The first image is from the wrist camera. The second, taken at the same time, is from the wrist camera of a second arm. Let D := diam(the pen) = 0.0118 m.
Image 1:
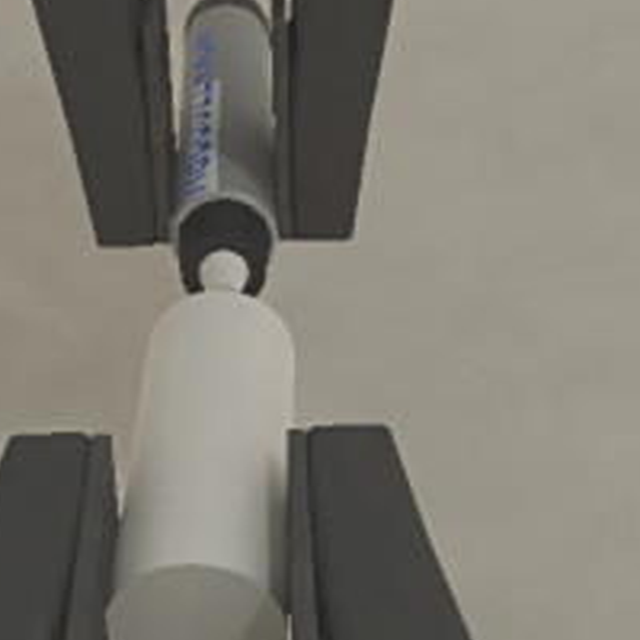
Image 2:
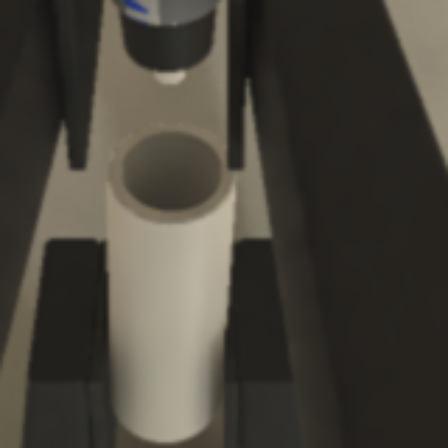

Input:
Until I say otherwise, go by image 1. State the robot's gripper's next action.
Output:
Swing the held pen cap's tail end 2° right, pivoting on its leading end. Shift the held pen cap 2 mm away from the camera. Then push it straight on.
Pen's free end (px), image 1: (223, 295)
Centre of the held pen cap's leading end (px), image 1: (221, 352)
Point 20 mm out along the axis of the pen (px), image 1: (221, 388)
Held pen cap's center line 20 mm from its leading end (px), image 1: (211, 459)
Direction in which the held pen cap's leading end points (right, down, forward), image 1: [0.03, -0.58, 0.81]
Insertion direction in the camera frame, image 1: [-0.01, -0.59, 0.81]
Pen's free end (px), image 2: (169, 73)
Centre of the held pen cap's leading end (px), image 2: (172, 170)
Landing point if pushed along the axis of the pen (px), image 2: (169, 83)
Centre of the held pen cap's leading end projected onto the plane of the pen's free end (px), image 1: (222, 284)
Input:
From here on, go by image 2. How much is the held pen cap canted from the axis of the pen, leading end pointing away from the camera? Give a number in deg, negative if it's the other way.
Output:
0
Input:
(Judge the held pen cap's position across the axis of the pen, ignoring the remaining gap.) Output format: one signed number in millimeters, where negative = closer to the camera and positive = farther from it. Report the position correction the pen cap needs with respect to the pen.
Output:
2
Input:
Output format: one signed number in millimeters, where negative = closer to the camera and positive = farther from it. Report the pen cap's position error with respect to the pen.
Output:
-2
